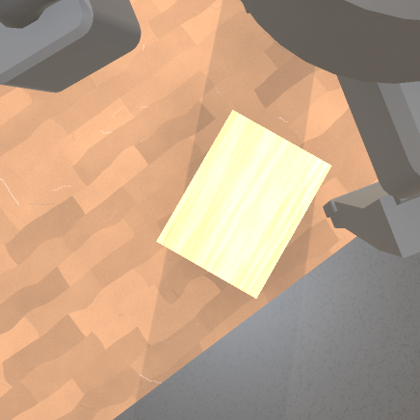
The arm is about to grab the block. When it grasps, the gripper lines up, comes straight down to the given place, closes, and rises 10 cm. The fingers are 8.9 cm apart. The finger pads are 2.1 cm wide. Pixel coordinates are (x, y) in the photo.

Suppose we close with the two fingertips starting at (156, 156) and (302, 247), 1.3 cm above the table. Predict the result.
It's held firmly, and lifts cleanly.
